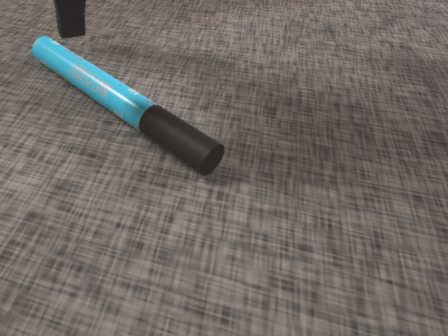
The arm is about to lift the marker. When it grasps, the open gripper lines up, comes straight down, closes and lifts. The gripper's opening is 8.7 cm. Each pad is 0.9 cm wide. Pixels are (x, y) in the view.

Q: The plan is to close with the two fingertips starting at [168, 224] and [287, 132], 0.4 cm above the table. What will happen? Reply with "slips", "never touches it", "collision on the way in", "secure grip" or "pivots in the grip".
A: never touches it
